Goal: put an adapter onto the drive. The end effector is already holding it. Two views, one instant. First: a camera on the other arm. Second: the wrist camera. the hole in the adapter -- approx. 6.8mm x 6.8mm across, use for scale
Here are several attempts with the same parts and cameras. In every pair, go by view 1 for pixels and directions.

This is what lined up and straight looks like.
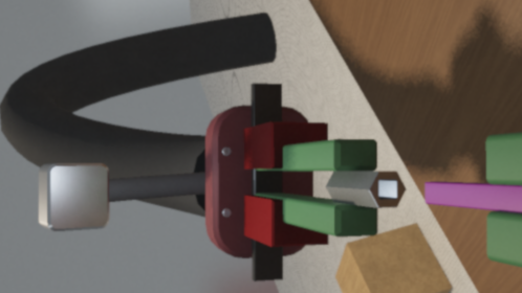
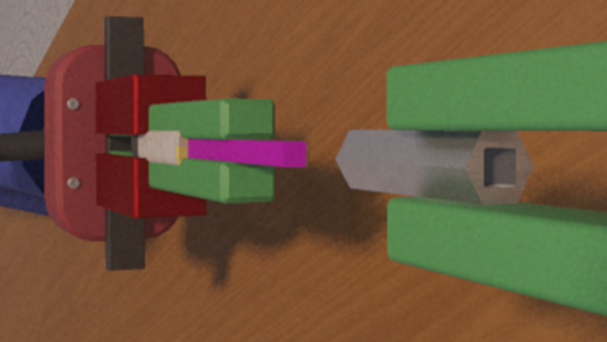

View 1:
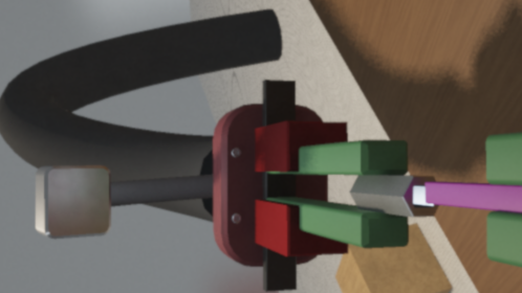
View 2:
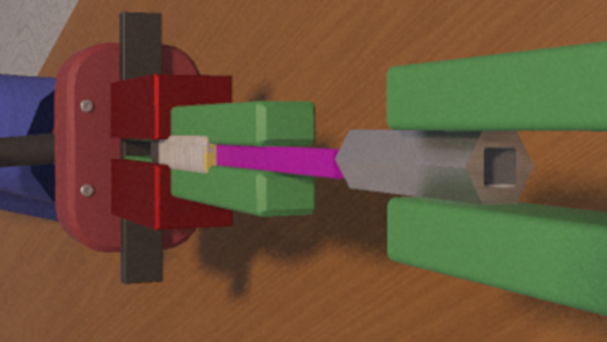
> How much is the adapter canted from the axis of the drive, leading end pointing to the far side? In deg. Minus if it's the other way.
0
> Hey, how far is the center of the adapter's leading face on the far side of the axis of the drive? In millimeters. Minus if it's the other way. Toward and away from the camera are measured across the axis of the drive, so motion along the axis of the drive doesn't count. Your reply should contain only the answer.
0.2
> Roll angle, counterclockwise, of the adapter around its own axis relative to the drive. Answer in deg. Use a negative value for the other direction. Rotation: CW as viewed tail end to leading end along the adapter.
0
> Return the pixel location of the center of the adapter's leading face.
(423, 196)
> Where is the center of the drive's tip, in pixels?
(434, 192)

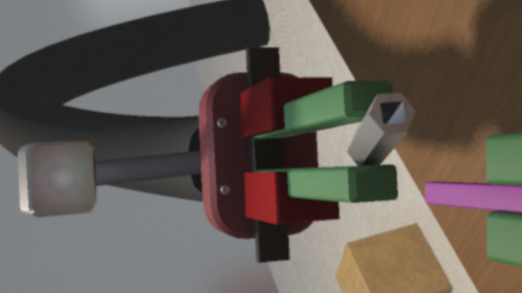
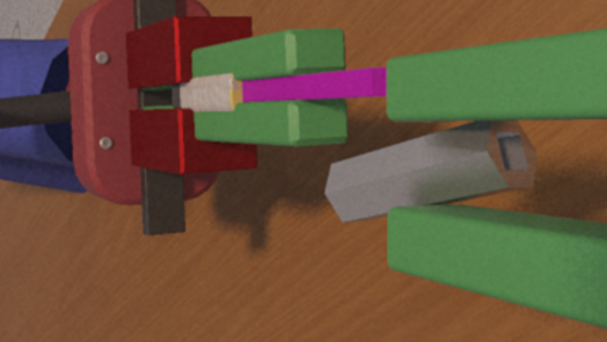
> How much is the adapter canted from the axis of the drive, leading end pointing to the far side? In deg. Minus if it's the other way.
-14
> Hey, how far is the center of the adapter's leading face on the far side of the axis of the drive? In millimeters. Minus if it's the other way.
-10.8
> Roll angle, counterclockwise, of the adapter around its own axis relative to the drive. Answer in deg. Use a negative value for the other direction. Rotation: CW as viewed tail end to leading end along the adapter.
-3
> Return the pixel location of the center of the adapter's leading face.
(392, 112)
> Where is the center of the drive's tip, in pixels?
(434, 192)
